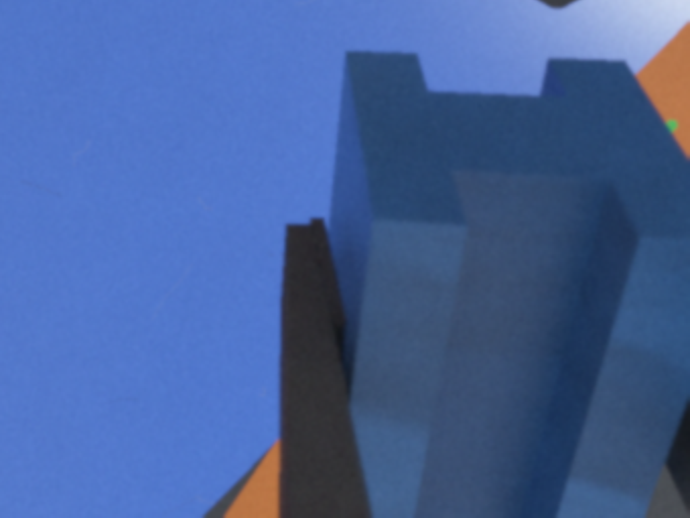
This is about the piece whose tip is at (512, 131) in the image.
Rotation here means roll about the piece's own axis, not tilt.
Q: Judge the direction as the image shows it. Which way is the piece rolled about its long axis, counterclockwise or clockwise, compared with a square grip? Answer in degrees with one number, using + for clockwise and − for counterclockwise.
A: 4
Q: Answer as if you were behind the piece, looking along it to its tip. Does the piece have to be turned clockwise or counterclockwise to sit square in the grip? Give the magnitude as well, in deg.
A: 4° clockwise
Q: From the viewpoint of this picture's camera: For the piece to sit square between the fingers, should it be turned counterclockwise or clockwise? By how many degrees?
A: 4° counterclockwise
